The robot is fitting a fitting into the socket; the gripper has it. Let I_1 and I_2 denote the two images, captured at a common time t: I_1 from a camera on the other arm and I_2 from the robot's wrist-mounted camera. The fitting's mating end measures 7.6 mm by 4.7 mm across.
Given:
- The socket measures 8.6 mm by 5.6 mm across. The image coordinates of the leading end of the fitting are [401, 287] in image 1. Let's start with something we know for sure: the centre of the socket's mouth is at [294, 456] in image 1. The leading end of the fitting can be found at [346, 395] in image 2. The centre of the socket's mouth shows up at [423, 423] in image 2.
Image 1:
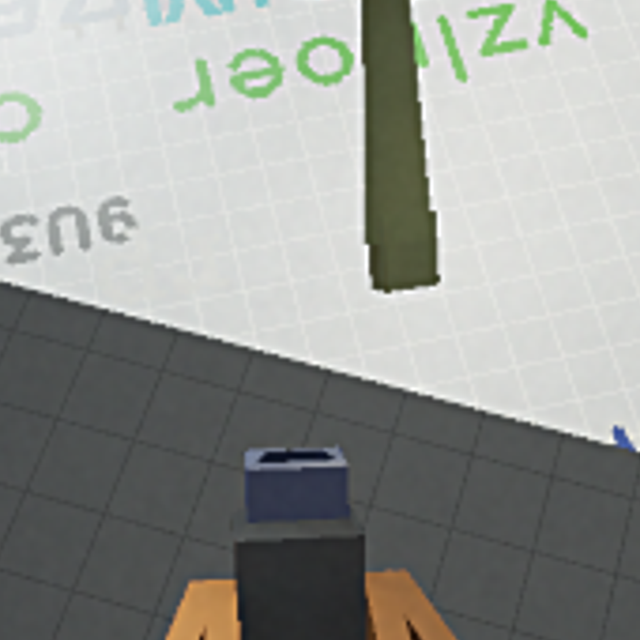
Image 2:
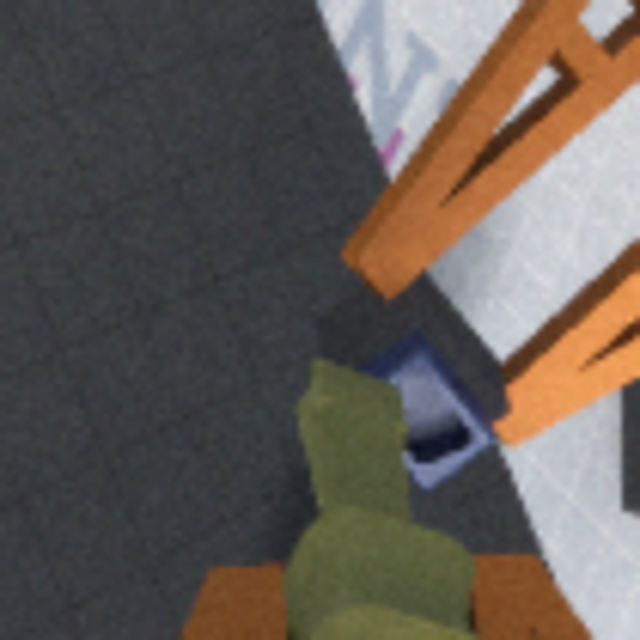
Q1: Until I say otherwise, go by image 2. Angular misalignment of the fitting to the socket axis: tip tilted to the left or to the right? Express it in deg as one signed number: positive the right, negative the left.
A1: -1.0
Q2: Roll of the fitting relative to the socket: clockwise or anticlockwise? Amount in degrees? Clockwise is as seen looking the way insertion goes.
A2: Anticlockwise, 29.6°
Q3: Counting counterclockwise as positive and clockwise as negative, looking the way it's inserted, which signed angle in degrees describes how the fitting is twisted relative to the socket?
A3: 29.6°
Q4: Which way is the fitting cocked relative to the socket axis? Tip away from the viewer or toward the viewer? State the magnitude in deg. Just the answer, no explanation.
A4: Toward, 1.9°
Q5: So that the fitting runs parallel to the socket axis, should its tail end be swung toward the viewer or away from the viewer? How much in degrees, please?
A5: Toward, 1.9°
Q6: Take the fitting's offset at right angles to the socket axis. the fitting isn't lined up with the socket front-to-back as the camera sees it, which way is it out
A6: forward, toward the camera
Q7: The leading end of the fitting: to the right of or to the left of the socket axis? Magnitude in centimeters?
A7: Left, 0.61 cm
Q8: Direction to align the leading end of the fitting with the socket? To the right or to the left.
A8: Right
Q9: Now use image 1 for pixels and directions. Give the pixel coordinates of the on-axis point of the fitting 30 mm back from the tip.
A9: [387, 11]
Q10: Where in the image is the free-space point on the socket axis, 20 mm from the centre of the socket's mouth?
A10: [290, 276]
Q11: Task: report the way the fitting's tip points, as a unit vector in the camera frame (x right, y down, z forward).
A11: [0.06, 0.99, 0.13]
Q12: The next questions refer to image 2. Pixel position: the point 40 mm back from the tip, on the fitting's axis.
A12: [382, 629]
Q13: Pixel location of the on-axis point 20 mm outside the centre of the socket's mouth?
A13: [440, 513]
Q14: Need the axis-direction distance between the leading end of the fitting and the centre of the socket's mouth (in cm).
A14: 1.84 cm
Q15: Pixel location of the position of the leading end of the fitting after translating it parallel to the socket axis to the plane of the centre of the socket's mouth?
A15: [338, 321]
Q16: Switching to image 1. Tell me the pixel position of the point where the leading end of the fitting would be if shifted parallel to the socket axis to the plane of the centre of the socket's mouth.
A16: [404, 451]
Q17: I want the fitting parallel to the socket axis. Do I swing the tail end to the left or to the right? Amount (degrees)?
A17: Right, 2.1°
